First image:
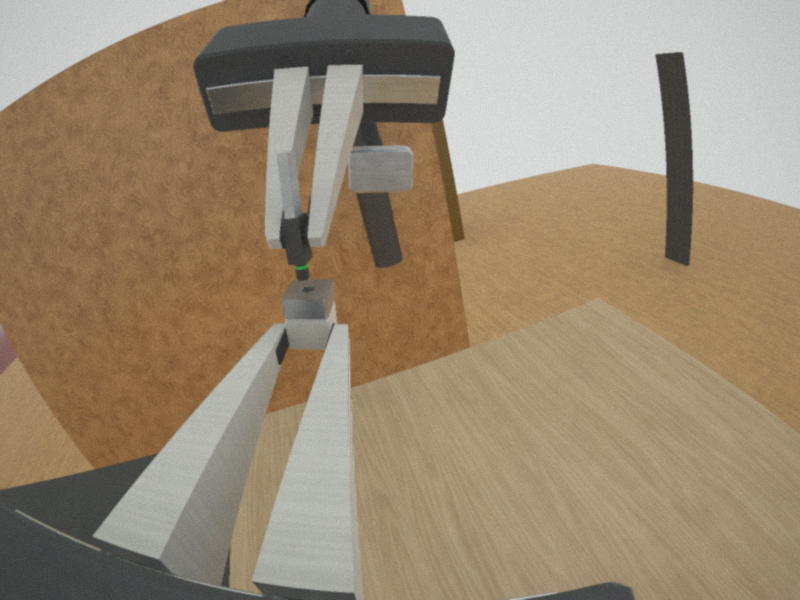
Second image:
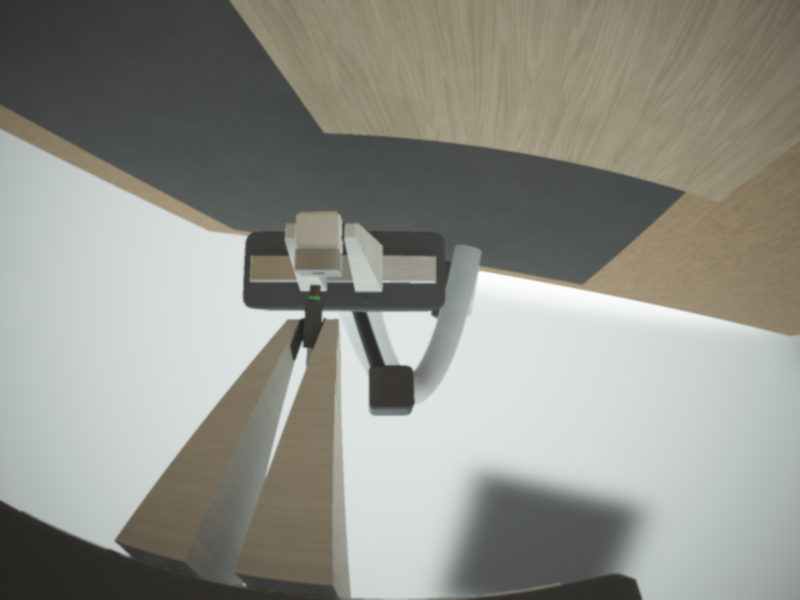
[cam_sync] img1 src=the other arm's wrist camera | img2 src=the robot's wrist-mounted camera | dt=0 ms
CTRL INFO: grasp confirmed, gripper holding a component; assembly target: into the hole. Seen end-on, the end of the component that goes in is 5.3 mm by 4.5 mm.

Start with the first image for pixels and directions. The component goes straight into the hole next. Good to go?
Not yet. Swing the component's back end 3° to the right, pivoting on its tip. Twist it 9° anticlockwise, as seen from its back end. Move the component 0.14 cm to the right. Then slide it straight in.
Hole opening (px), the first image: (308,289)
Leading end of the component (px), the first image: (303,278)
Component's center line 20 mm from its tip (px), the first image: (295,230)
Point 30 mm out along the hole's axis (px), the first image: (301,216)
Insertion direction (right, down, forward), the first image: [0.00, 0.89, 0.45]
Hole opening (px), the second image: (318,273)
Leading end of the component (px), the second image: (315,284)
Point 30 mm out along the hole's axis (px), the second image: (317,346)
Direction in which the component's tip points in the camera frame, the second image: [0.05, -1.00, 0.08]
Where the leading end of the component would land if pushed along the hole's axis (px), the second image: (315,273)
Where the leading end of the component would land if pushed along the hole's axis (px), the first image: (304,289)
